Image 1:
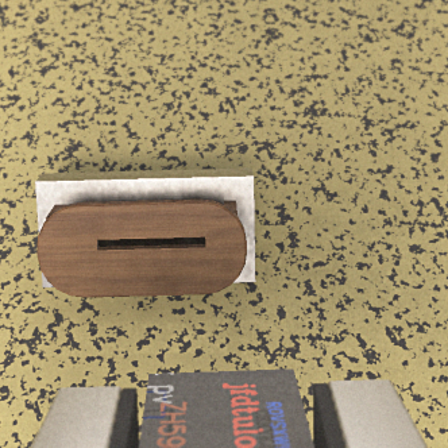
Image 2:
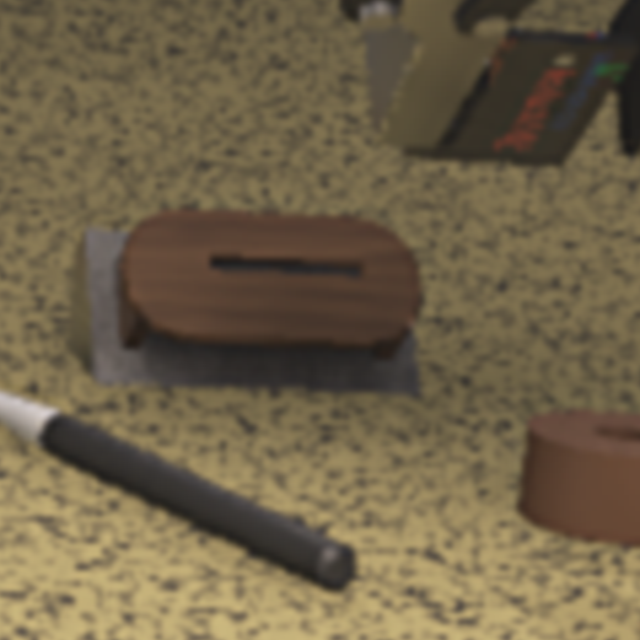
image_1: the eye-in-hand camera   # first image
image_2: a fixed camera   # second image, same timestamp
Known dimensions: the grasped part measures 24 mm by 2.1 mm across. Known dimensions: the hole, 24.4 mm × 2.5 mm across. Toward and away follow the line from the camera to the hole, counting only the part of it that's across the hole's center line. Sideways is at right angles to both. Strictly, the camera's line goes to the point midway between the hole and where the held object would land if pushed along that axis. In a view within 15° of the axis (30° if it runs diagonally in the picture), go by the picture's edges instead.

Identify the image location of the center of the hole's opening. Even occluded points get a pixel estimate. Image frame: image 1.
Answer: (151, 243)
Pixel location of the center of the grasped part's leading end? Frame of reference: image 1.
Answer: (221, 376)
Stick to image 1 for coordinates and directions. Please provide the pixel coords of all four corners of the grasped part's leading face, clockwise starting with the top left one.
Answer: (148, 373), (293, 368), (293, 380), (149, 385)
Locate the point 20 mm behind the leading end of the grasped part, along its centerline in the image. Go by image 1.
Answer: (225, 441)
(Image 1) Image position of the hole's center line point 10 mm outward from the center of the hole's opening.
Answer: (147, 259)
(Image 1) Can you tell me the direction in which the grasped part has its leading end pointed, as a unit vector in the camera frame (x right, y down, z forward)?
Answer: [-0.03, -0.15, 0.99]
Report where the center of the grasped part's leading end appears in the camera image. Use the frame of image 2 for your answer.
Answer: (480, 158)
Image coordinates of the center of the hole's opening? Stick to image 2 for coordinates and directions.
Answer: (287, 265)
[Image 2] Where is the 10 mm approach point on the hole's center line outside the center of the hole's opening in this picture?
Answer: (304, 235)
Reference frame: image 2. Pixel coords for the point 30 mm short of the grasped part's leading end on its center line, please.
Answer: (550, 44)
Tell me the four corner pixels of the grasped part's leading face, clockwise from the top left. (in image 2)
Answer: (399, 146), (559, 156), (561, 169), (401, 159)
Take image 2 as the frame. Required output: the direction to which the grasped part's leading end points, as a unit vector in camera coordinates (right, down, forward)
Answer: [-0.19, 0.43, 0.88]
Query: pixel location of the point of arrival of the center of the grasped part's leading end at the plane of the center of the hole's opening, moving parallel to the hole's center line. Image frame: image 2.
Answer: (386, 309)
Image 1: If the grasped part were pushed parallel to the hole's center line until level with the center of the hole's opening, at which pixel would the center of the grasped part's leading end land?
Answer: (219, 270)
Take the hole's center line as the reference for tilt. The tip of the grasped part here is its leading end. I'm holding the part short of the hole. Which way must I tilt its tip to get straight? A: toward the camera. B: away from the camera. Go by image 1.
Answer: A
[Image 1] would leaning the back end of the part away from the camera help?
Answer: yes
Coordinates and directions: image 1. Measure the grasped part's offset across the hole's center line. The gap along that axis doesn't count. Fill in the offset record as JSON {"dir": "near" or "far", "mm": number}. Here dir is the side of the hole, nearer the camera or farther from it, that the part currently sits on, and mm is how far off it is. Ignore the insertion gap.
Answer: {"dir": "far", "mm": 4.7}
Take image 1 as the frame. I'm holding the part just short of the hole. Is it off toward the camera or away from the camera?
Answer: It's off away from the camera.
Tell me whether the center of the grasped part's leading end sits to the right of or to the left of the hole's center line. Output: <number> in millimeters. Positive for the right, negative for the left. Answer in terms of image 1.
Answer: +15.9
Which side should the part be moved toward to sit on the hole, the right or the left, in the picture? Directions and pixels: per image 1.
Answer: left
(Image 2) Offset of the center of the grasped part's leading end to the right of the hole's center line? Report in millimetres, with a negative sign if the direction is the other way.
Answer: +16.5
